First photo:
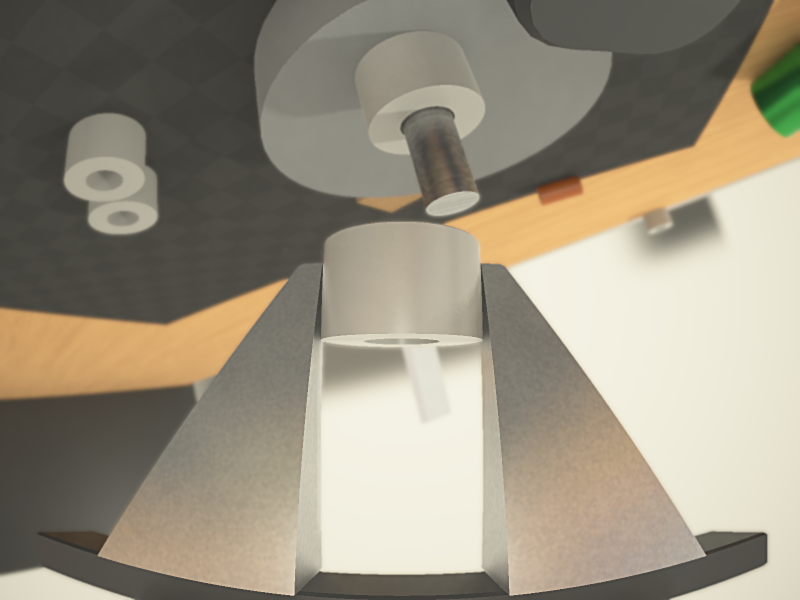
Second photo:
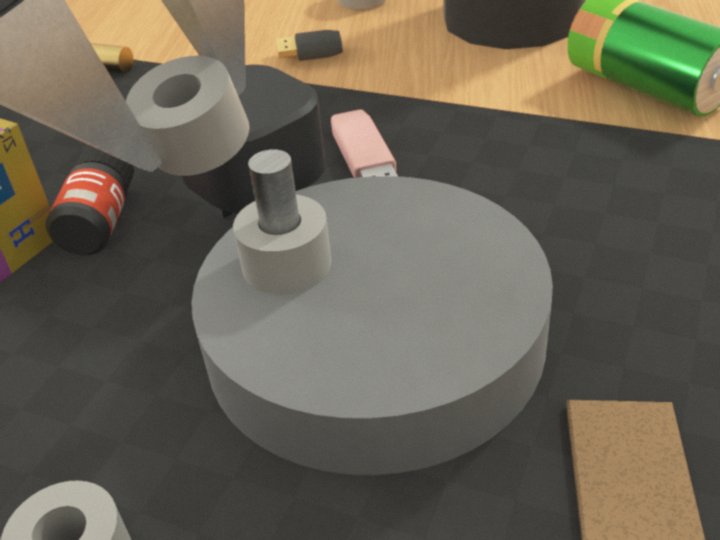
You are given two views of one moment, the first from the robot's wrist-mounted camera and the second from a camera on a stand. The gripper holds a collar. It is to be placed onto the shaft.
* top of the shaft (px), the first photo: [453, 204]
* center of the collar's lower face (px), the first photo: [401, 246]
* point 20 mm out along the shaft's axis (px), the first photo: [480, 299]
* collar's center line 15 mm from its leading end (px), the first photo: [401, 335]
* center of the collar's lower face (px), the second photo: [200, 139]
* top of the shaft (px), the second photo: [269, 161]
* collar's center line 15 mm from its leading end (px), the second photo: [178, 93]
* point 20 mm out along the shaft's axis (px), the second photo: [258, 93]
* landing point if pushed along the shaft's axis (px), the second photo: [207, 170]
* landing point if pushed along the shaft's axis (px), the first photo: [389, 196]
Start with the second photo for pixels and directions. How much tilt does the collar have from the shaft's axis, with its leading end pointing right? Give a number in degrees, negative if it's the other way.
10
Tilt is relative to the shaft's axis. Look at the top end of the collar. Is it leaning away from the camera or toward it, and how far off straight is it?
Toward the camera, 9 degrees
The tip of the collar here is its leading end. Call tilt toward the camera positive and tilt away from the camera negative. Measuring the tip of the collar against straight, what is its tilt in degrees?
-9°
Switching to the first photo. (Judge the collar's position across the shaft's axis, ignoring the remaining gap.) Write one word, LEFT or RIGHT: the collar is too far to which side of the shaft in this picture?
LEFT
